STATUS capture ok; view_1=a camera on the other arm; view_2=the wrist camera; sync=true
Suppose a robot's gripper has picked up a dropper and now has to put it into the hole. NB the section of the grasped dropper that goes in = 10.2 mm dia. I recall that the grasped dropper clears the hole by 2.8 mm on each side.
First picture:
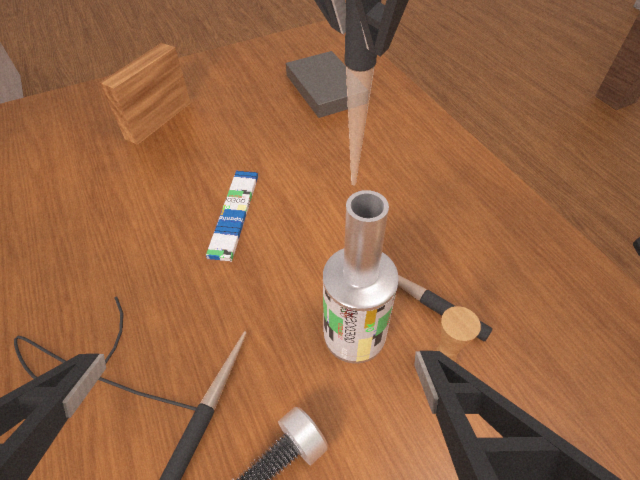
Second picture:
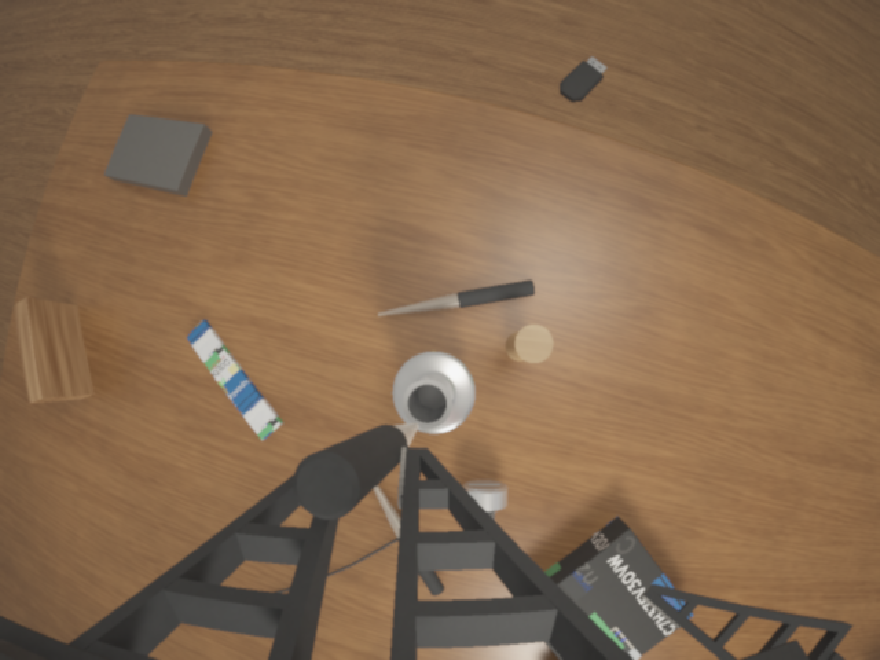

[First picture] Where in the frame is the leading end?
(353, 183)

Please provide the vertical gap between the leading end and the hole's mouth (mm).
16 mm

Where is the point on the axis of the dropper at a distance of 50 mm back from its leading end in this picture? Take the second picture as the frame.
(390, 443)

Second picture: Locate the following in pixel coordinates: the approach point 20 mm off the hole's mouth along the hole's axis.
(424, 409)

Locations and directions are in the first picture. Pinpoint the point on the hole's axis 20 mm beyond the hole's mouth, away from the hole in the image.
(370, 174)

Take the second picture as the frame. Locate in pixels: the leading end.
(415, 426)

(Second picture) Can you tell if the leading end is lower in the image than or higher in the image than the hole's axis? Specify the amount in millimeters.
Lower, 7 mm

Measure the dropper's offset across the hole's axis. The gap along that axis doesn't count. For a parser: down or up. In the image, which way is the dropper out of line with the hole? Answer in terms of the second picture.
down

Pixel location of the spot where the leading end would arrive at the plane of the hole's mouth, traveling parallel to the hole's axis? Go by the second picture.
(419, 420)

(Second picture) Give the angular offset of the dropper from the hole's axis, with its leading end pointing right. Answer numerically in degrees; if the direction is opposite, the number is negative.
3.0

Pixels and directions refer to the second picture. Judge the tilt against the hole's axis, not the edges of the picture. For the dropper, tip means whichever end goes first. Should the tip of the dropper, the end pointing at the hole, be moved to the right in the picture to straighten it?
No

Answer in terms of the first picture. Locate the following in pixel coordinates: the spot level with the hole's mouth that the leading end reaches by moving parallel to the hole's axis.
(352, 208)

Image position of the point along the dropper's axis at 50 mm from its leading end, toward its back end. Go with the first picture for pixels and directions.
(359, 77)

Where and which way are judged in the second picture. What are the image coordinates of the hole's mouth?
(427, 403)

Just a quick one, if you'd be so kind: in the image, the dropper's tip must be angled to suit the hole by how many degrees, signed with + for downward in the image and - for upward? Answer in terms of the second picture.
-2.8°

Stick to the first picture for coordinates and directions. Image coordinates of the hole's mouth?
(367, 205)
